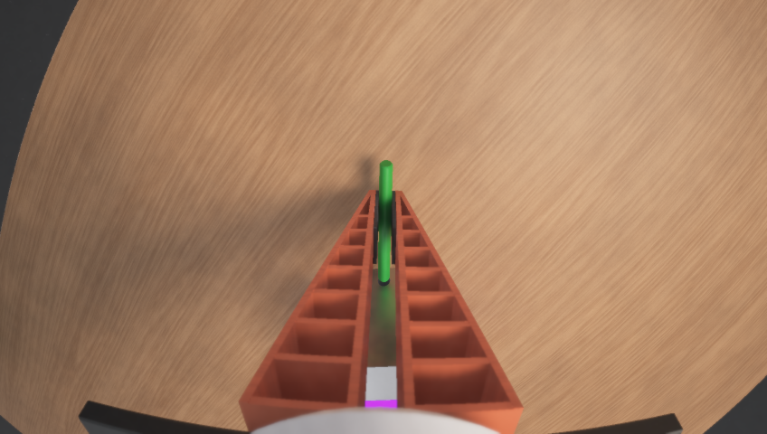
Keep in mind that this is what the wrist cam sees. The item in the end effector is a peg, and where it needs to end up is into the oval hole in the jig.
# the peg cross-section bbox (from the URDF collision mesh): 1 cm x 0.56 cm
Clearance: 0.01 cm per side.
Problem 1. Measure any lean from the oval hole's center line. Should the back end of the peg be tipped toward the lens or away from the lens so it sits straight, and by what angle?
Away from the lens, 4°
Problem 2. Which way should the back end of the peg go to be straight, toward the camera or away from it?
Away from the camera, by 4°.
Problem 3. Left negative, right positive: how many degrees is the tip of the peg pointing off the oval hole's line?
-5°
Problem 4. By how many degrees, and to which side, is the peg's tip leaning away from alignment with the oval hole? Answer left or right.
5 degrees, left
